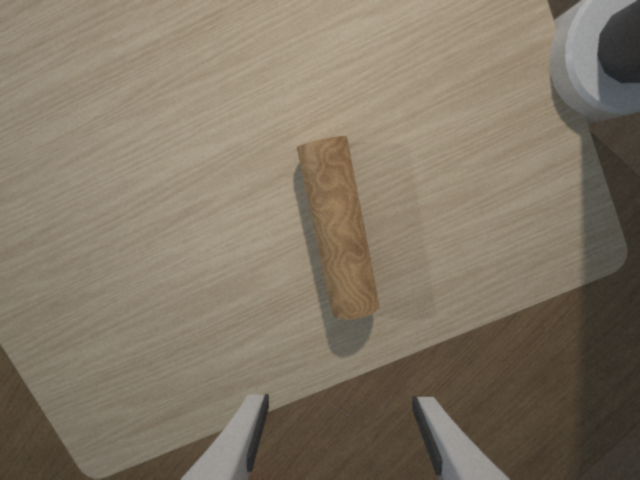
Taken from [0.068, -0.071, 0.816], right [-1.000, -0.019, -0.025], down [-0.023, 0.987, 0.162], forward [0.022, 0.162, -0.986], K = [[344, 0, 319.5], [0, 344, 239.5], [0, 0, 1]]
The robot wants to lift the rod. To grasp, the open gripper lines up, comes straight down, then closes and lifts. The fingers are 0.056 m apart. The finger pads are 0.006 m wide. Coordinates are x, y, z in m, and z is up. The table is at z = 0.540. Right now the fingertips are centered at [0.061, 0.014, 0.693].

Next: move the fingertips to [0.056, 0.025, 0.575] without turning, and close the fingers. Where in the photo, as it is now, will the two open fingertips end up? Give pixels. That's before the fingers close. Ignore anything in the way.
[303, 314] and [379, 314]

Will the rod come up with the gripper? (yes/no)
no

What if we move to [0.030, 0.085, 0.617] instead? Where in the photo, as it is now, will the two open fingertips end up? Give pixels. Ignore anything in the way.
[338, 428] and [426, 430]

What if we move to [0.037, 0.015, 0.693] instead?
[330, 405] and [474, 407]

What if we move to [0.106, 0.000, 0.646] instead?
[200, 318] and [306, 318]

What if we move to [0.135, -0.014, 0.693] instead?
[80, 329] and [223, 330]
